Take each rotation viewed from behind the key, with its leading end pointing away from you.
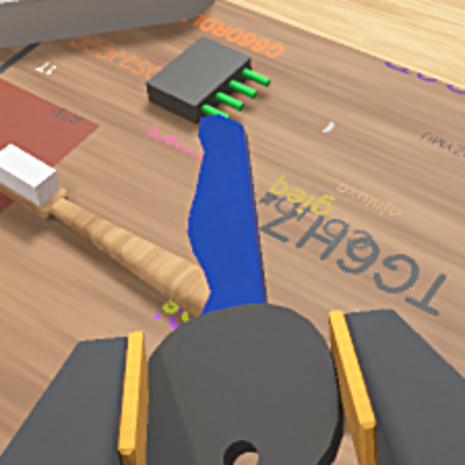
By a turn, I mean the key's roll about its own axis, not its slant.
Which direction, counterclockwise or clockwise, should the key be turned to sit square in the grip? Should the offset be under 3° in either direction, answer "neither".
Clockwise
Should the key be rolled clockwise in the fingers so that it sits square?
Yes
